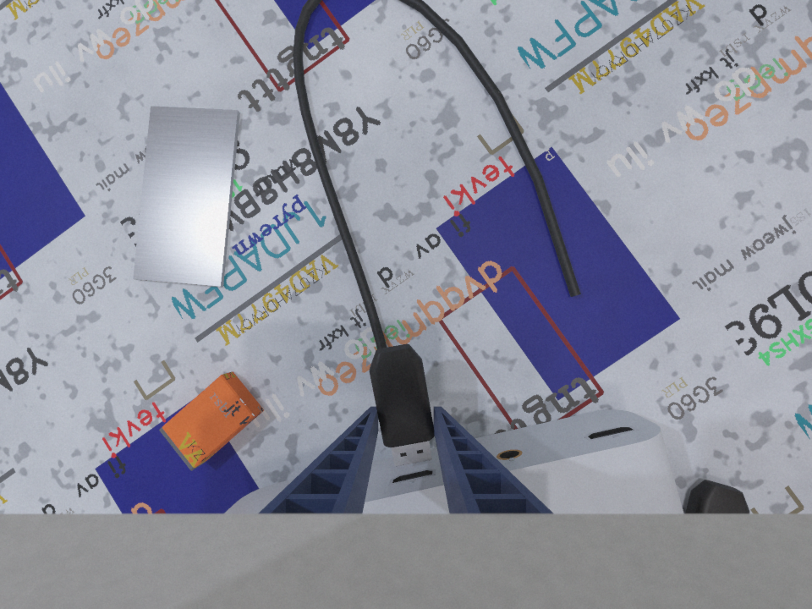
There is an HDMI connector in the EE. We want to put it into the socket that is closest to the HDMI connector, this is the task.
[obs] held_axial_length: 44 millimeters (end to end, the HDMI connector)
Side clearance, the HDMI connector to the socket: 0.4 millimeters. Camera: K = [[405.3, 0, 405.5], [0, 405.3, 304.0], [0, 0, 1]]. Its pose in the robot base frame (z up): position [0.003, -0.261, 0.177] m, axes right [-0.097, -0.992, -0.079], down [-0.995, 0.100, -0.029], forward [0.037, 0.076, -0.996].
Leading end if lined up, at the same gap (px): [409, 464]
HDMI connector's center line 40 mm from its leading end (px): [394, 358]

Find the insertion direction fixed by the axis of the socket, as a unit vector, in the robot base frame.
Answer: [-0.99, -0.15, 0.00]
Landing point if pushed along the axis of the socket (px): [416, 471]

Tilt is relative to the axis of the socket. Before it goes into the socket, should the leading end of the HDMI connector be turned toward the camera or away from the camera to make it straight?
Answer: toward

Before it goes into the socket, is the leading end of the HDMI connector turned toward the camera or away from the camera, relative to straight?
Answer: away

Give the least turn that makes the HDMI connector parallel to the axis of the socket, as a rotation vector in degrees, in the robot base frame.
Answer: [-2, 12, 5]
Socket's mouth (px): [412, 476]
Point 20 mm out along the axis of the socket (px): [399, 422]

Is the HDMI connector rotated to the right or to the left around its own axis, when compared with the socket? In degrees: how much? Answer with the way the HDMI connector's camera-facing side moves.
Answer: Right, 4°

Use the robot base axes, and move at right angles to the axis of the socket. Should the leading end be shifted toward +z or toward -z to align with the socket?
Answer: +z

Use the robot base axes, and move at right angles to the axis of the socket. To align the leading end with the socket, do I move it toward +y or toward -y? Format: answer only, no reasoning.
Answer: +y

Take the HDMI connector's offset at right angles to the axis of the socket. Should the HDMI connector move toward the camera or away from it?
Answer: toward

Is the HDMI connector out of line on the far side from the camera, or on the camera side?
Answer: On the far side from the camera, 3.5 mm.

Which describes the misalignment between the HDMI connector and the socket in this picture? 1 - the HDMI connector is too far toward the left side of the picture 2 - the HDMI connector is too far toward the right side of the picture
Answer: 2
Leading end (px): [413, 460]
